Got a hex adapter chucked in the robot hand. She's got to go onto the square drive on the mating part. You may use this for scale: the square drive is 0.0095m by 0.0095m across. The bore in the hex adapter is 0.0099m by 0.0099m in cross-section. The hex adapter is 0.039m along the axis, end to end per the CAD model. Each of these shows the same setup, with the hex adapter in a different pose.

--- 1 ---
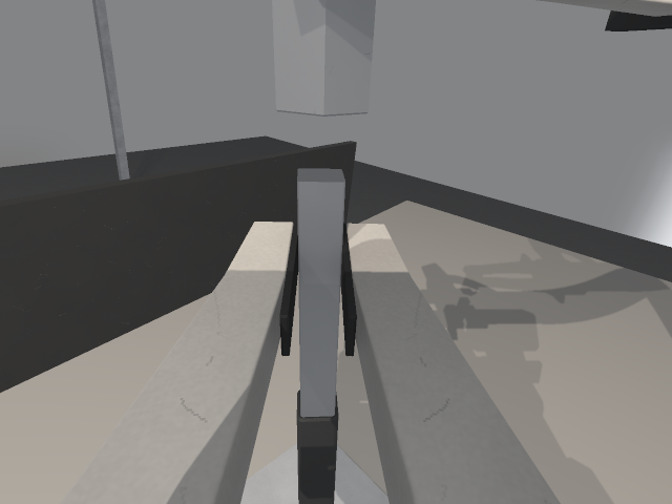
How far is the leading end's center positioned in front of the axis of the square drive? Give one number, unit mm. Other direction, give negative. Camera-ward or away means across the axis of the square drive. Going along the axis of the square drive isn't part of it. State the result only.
0.0

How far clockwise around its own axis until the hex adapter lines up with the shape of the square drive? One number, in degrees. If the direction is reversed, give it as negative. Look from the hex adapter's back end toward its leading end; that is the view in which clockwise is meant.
0

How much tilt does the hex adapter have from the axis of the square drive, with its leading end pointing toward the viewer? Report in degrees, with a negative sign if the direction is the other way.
0
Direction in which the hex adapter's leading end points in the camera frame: [-0.03, 0.89, 0.46]

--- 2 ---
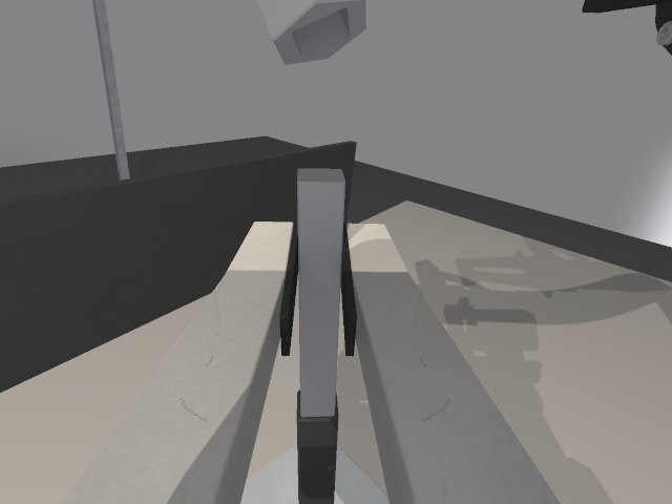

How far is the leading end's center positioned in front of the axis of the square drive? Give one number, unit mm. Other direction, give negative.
0.1

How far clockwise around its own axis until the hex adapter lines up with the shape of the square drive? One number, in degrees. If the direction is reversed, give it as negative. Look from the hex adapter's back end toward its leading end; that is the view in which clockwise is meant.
-4

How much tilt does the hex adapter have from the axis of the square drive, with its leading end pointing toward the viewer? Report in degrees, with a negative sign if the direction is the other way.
28
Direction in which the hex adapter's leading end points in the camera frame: [0.36, 0.93, 0.02]

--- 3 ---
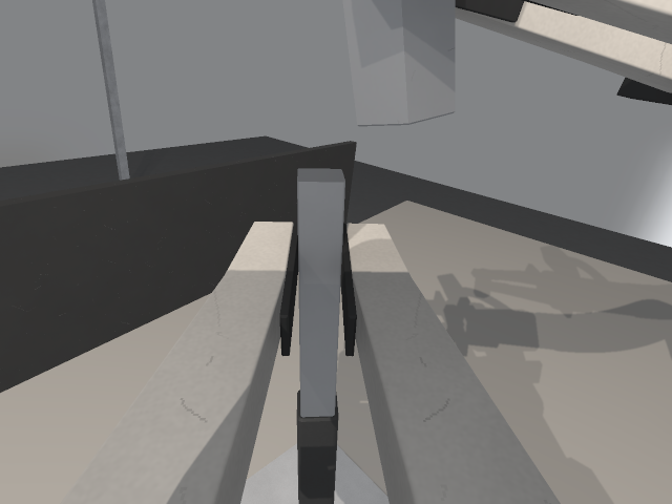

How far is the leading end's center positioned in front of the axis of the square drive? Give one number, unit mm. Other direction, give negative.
3.2

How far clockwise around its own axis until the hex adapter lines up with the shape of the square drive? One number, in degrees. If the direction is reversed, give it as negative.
-8

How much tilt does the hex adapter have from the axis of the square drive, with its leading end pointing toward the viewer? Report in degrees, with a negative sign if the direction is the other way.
-1
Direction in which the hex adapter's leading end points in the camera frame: [0.15, 0.87, 0.46]

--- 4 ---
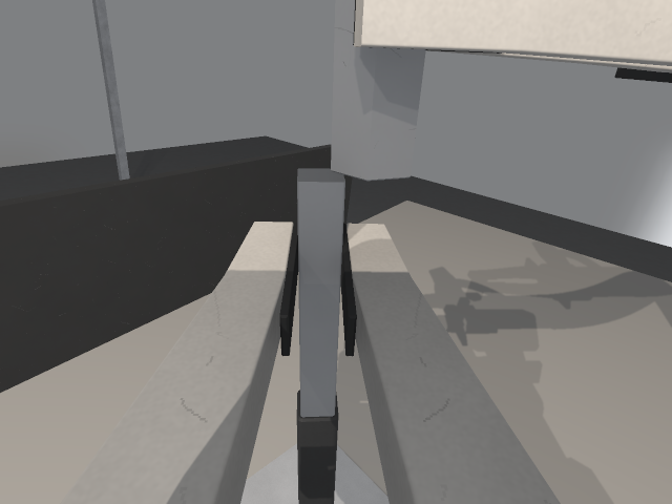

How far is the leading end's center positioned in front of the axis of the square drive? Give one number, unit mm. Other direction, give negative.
-5.8

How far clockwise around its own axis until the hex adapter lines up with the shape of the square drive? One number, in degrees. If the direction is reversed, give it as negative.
-15

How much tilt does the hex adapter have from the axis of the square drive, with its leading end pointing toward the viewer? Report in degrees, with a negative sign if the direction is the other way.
0
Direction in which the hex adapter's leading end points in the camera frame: [-0.03, 0.89, 0.46]

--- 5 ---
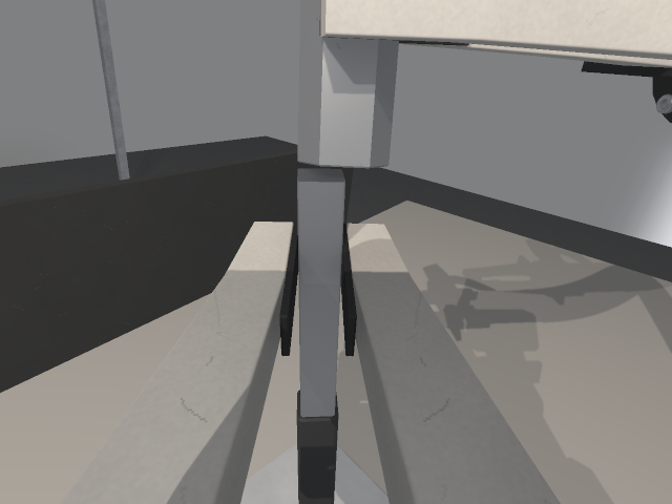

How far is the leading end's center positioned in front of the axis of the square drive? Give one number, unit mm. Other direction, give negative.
-2.4

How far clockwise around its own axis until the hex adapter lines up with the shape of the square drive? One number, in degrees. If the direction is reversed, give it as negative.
26

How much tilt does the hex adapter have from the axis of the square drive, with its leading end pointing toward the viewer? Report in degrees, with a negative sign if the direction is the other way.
11
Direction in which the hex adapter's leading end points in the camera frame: [-0.05, 0.96, 0.29]

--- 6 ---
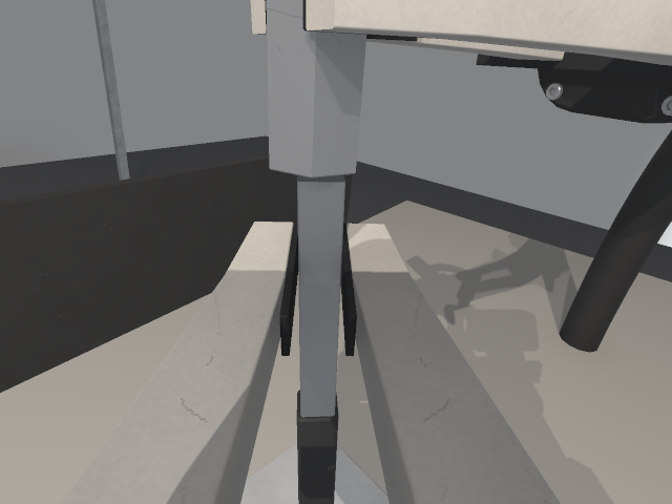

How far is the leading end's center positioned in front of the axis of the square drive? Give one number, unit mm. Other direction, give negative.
0.1

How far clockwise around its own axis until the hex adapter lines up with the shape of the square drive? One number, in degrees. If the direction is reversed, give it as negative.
-3

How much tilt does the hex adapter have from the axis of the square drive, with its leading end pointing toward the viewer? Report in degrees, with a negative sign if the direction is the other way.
2
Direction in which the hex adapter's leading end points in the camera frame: [-0.06, 0.90, 0.44]

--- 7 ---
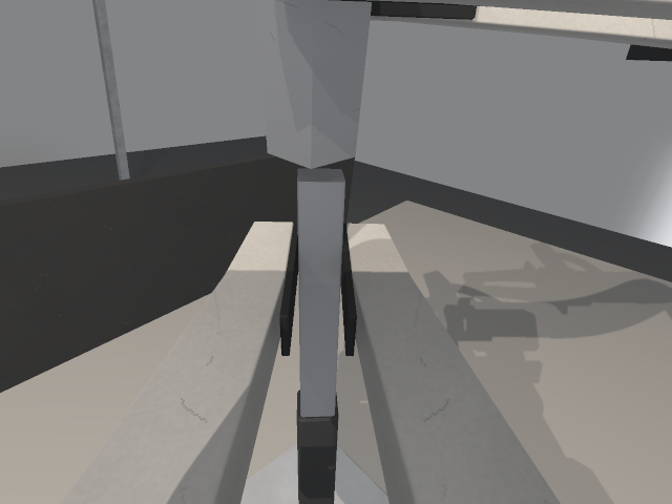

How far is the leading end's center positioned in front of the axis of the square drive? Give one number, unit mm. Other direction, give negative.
0.0

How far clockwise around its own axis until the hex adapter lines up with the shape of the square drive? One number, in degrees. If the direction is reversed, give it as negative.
-2

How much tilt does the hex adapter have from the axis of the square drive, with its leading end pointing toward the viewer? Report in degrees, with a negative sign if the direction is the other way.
-17
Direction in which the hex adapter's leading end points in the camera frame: [-0.06, 0.71, 0.71]

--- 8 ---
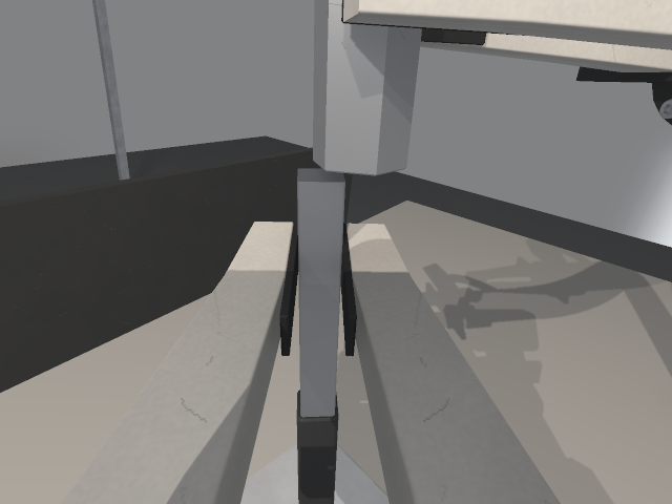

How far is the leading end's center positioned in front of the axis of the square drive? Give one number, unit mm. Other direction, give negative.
1.0

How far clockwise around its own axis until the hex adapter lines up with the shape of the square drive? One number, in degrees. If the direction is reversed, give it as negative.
12

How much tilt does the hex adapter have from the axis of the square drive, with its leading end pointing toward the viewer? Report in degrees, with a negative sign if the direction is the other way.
3
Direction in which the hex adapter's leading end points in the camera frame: [-0.04, 0.91, 0.41]
